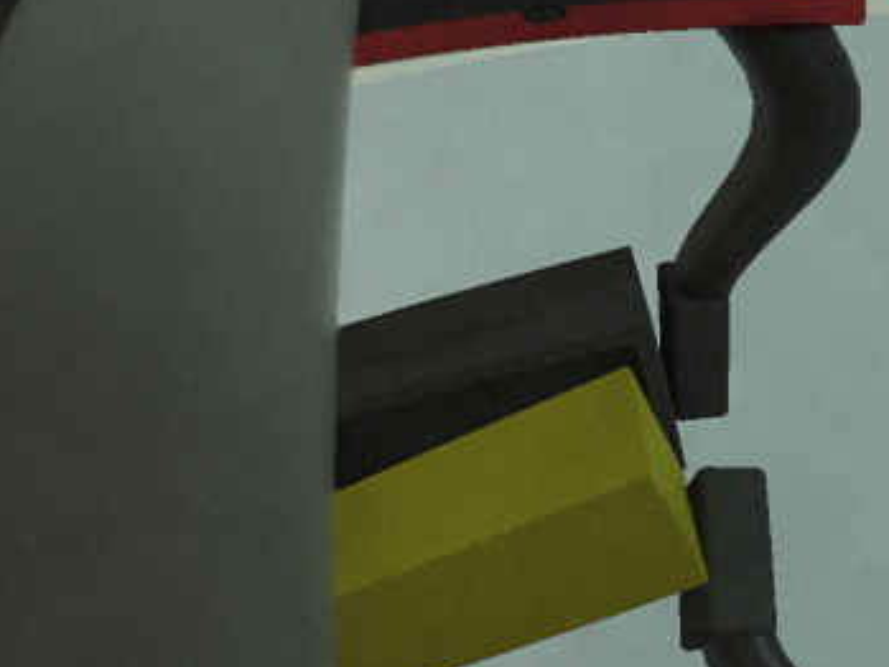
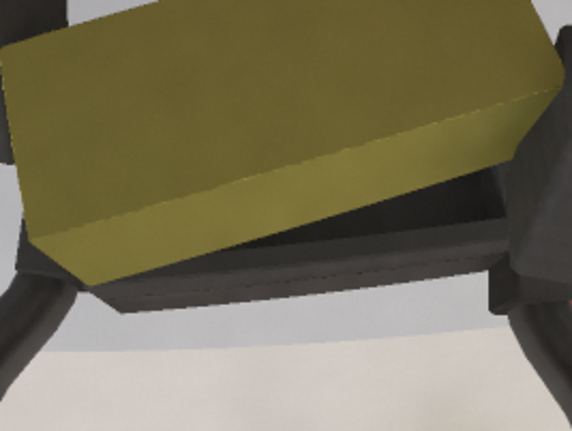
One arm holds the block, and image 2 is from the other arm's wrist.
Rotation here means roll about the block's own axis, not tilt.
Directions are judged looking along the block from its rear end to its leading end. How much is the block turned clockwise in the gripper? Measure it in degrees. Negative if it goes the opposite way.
-30
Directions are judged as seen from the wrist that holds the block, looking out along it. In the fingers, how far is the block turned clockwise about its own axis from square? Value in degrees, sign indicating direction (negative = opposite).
-30
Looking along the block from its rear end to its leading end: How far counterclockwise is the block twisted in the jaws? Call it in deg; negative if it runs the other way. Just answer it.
30
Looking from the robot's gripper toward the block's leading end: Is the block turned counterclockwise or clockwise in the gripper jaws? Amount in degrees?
30° counterclockwise
